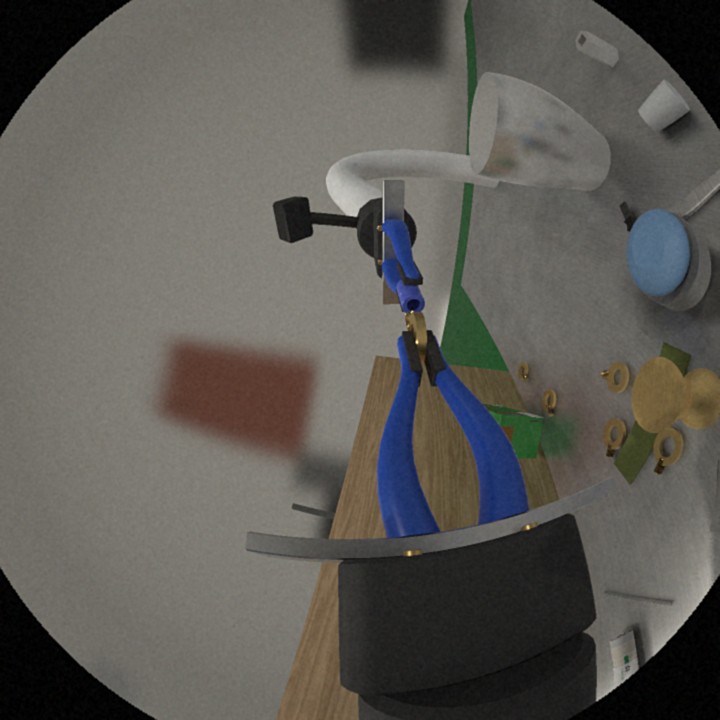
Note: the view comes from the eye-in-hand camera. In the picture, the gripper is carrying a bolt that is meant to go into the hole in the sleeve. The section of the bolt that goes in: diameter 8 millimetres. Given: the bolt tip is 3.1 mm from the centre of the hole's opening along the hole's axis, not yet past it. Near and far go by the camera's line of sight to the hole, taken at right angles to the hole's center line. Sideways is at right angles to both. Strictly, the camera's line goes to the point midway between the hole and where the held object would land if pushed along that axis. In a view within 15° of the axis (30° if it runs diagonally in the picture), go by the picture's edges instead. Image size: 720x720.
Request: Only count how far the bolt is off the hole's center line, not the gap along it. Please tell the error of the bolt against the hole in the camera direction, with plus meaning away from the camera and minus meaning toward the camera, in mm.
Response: +5 mm

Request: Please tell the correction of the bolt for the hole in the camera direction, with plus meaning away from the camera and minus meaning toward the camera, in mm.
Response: -5 mm

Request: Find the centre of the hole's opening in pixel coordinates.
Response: [413, 305]

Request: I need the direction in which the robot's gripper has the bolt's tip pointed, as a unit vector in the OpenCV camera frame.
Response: [0.01, -0.66, 0.75]

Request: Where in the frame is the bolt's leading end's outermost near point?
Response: [409, 311]

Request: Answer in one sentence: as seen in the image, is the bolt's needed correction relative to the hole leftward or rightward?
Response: Its needed correction is rightward.

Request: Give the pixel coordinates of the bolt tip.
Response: [411, 316]

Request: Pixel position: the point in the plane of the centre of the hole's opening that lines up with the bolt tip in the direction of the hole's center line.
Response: [410, 313]

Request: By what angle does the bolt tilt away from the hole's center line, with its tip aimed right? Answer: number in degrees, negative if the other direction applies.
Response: 2

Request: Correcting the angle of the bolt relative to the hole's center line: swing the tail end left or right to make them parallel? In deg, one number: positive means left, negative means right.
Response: -2

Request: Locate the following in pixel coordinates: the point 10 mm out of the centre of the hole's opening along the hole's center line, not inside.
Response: [417, 314]

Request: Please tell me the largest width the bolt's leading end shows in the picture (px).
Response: 13 px

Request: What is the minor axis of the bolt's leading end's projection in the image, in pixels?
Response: 11 px
